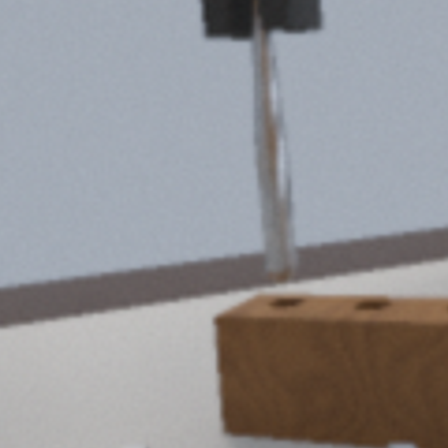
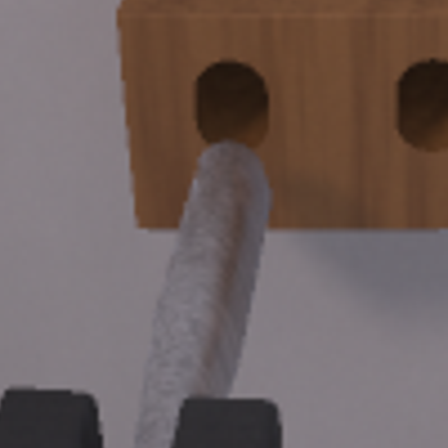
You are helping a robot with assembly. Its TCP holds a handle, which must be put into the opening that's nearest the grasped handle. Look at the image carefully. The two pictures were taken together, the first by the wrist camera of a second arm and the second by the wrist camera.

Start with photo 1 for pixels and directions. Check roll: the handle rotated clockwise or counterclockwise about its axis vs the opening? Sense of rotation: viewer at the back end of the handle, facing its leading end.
Counterclockwise
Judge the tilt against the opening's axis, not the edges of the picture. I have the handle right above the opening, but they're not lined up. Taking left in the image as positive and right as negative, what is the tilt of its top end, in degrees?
2°
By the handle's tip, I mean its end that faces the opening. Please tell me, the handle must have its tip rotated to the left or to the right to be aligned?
To the left.
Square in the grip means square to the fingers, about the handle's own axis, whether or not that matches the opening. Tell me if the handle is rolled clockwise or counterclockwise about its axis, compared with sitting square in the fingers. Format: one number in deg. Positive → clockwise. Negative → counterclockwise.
-12
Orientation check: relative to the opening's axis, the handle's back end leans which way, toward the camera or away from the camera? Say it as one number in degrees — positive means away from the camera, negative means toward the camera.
1
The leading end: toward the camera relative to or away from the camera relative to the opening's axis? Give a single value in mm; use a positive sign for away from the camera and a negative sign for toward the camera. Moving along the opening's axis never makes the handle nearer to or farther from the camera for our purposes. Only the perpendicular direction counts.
-5.2
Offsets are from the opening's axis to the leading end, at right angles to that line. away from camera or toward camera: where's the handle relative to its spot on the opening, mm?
toward camera, 5.2 mm
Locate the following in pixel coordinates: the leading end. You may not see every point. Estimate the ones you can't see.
(282, 280)
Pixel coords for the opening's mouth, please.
(286, 302)
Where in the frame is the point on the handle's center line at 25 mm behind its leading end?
(275, 192)
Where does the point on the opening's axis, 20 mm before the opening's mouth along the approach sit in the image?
(282, 234)
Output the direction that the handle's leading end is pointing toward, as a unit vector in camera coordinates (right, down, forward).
[0.09, 0.95, 0.30]
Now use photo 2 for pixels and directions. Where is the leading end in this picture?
(238, 168)
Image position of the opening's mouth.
(231, 107)
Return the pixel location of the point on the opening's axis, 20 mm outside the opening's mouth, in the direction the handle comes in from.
(216, 182)
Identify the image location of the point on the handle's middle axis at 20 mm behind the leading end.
(218, 251)
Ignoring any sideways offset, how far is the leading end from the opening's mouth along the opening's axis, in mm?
7.5 mm
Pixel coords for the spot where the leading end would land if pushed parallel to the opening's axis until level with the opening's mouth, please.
(244, 141)
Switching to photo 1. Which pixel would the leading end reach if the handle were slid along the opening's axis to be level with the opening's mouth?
(283, 306)
